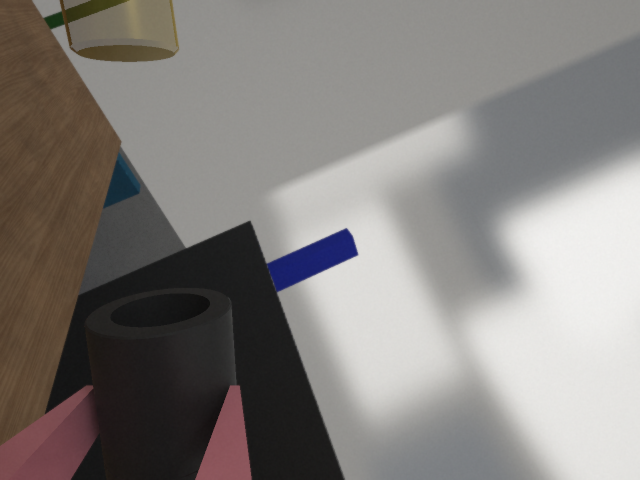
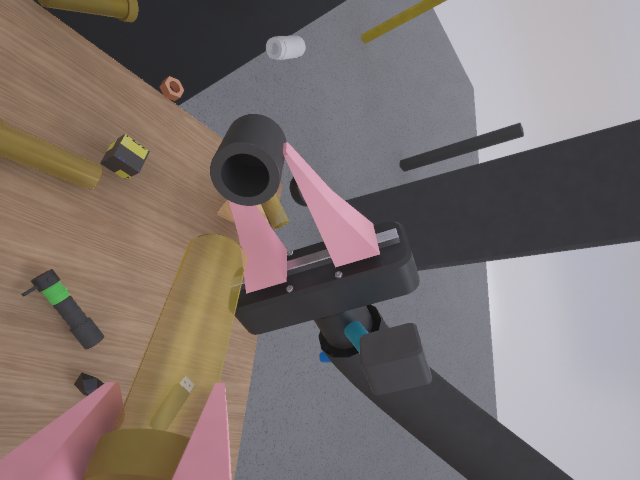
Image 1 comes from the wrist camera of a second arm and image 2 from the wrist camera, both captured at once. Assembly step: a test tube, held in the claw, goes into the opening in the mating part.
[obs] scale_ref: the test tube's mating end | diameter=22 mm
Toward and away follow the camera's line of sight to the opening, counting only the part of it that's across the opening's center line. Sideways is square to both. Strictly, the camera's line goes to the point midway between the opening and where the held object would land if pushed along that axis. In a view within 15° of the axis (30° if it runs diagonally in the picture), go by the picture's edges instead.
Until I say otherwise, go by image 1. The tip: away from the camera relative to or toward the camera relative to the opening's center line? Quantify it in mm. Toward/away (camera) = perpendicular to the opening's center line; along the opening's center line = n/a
Toward, 0.7 mm

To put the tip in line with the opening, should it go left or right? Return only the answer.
Right

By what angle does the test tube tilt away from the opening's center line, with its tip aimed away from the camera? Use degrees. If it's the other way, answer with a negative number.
+3

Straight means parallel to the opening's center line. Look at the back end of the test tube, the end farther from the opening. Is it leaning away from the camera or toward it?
Toward it

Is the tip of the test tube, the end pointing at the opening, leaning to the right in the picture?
Yes

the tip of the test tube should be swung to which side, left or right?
left
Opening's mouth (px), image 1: (162, 308)
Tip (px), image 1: (128, 54)
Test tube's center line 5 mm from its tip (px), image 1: (123, 29)
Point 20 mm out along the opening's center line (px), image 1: (154, 230)
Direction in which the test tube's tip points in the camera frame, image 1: [0.06, 0.96, 0.27]
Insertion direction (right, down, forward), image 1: [0.02, 0.98, 0.19]
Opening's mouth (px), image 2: (245, 176)
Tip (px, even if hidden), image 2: (217, 254)
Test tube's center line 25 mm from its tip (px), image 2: (200, 308)
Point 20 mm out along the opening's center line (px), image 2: (238, 196)
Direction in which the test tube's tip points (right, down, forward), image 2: [0.02, -0.66, 0.75]
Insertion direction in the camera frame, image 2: [0.01, -0.59, 0.81]
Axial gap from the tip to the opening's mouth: 60.0 mm
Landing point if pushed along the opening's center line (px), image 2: (243, 179)
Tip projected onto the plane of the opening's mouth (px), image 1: (154, 310)

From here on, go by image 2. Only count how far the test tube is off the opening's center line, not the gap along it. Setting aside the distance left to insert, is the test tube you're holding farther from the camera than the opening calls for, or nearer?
Farther
